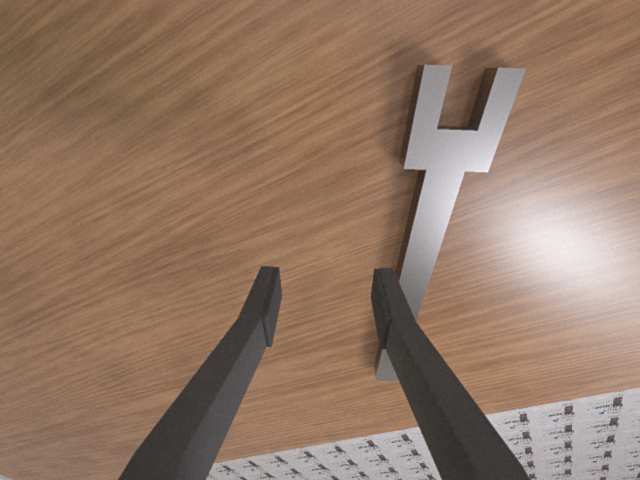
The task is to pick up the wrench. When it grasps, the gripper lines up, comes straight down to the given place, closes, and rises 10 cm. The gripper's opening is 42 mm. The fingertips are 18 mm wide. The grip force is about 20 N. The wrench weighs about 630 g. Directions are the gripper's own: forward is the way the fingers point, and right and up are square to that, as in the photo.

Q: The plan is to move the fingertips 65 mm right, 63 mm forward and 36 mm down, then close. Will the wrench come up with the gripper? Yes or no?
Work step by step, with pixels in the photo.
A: Open fingertips: (387, 264) and (446, 264)
Their height above the table: 7 mm
Way in: clear.
The fingers overlap it by 6 mm from their tips.
Width at the pads: 21 mm
Once gripped, the pads press on it head-on.
Weight: about 630 g
Center of mass: (416, 260), 4 mm horizontally from the middle of where it's gripped
The pads can hold that.
Answer: Yes

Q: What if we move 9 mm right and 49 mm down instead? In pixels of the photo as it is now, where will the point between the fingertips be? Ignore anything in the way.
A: (342, 349)

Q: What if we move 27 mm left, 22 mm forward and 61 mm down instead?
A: (284, 330)

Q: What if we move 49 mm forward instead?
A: (326, 229)
